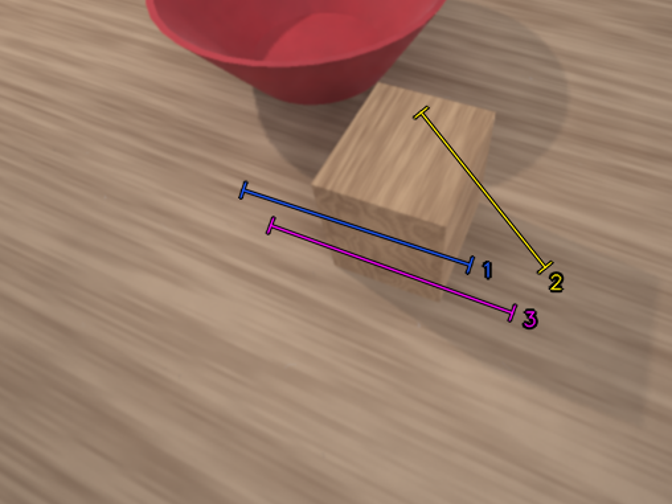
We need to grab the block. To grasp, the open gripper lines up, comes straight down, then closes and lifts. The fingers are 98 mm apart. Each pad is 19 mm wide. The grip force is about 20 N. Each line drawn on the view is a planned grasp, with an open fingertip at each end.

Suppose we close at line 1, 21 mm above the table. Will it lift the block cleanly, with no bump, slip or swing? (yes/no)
yes
